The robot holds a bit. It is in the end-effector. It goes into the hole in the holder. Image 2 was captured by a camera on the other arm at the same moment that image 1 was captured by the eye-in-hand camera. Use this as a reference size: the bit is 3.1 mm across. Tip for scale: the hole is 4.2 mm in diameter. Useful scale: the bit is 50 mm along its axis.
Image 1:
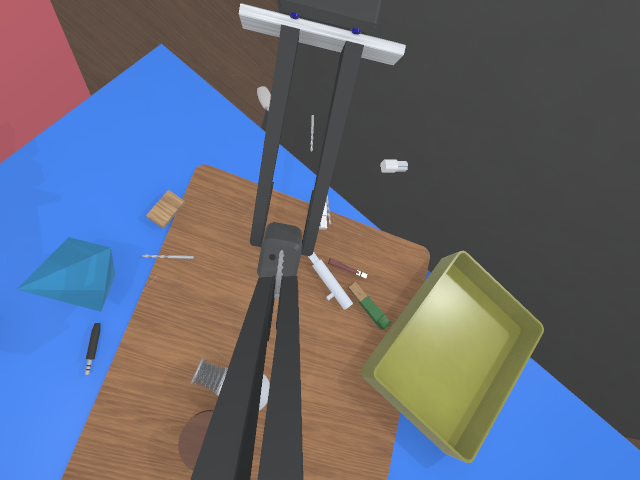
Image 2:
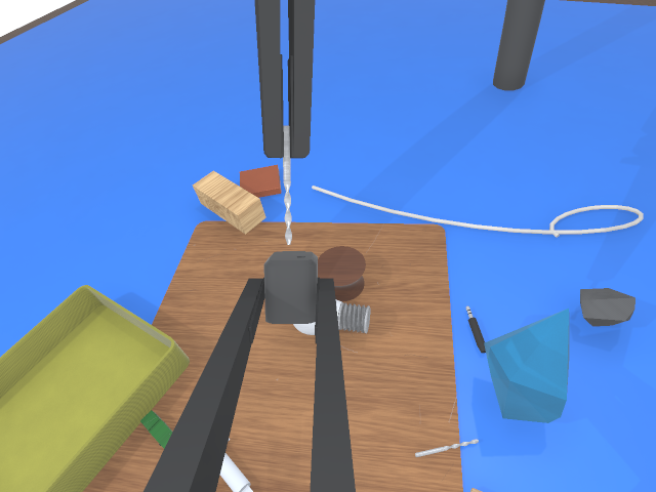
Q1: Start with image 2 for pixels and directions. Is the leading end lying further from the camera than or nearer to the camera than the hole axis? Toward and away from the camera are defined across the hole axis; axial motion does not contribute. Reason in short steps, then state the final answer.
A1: Image 2: leading end at (288, 244), hole at (301, 256)
Image 1: leading end at (282, 252), hole at (272, 257)
Let g be the gap along the axis, d the offset away from image 2's camera, and s the offset to the right in image 2
s ≈ -5.5 mm
In image 2 it looks 5.6 mm out along the axis: 0.98 g + 0.18 d = 5.6
In image 1 it looks -3.6 mm out along the axis: 0.44 g + 0.89 d + 0.06 s = -3.6
Solving: g = 7.0 mm, d = -7.1 mm
=> nearer

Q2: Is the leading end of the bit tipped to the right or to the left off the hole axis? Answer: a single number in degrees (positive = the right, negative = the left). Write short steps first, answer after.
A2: Leading end at (288, 244)
50 mm back along its center line: (285, 125)
If it were straight, that would be at (287, 126)
The difference has a component of 1.1 px to the left
At about 2.42 px/mm, that's 1.1 / 2.42 = 0.5 mm
Its rear end leans asin(0.5 / 50) = 1° that way, so its leading end points to the right
=> 1

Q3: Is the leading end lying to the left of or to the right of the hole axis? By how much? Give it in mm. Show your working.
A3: Leading end at (288, 244), hole at (301, 256)
Gap along the axis ≈ 7.0 mm
Pushed straight in, it lands at (289, 260)
Its miss has a component of 12.2 px to the left
Scale that way ≈ 2.24 px/mm
Offset = 12.2 / 2.24 = 5.4 mm
=> 5.4 mm left
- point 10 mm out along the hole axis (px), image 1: (270, 265)
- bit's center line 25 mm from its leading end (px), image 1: (279, 272)
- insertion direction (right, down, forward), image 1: [-0.03, -0.40, 0.92]
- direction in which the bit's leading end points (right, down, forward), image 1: [-0.04, -0.37, 0.93]
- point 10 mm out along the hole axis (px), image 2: (301, 235)
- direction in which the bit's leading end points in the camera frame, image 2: [0.01, 0.98, 0.19]
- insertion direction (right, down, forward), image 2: [0.00, 0.99, 0.16]
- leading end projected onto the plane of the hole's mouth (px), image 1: (282, 247)

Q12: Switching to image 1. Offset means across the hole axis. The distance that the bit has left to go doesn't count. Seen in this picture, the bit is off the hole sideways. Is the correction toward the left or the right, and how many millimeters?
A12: Toward the left, 5.2 mm

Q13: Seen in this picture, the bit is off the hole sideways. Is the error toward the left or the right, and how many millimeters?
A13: Toward the right, 5.2 mm
